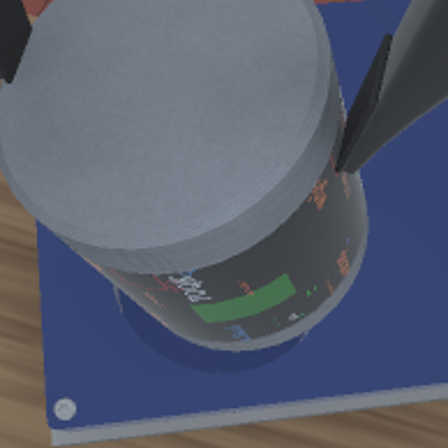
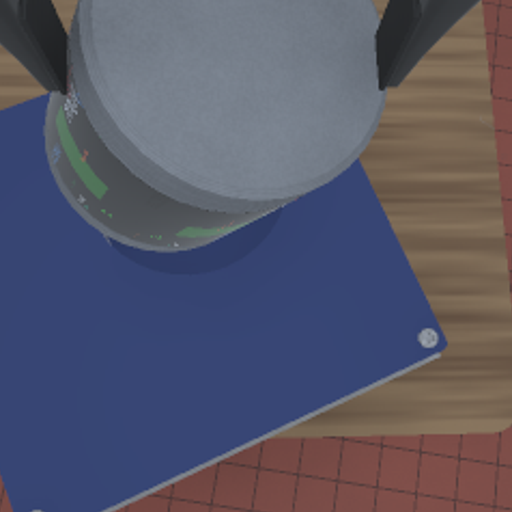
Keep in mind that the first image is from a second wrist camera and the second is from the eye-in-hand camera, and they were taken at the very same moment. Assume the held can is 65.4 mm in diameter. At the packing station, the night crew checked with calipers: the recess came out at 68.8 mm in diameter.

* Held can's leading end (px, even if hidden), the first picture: (246,233)
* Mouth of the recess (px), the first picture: (222,261)
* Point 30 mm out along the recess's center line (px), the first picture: (226,234)
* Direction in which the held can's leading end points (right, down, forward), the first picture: [0.24, 0.37, 0.90]
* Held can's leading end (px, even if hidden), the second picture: (162,140)
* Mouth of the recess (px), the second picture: (187,173)
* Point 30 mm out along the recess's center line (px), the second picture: (180,143)
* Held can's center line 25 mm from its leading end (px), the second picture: (185,113)
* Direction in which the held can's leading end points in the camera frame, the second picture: [-0.39, 0.20, 0.90]
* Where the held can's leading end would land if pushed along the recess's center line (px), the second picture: (172,174)
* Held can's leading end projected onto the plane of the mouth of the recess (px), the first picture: (238,264)
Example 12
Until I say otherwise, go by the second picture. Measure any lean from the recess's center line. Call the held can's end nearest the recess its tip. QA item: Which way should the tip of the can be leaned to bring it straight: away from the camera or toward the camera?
The tip should be leaned 7° toward the camera.
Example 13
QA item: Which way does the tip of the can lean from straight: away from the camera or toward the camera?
The tip leans 7° away from the camera.
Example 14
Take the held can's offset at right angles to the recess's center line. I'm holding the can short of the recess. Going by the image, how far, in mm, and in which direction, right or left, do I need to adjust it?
5.1 mm, right
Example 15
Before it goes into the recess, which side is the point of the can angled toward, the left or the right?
It's angled toward the left.
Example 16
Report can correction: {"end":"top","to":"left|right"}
{"end":"top","to":"left"}
